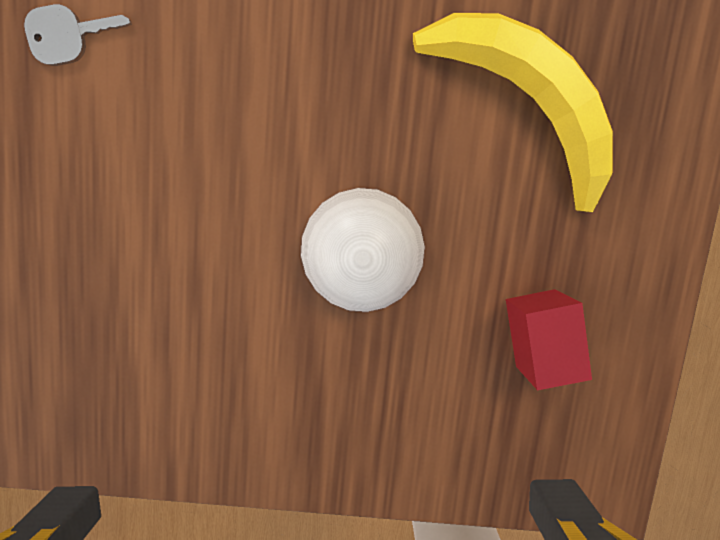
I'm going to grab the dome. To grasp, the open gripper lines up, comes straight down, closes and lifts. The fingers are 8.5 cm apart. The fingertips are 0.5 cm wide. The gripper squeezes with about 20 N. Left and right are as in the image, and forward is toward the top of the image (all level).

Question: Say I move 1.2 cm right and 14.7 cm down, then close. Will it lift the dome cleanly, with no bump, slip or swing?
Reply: No.
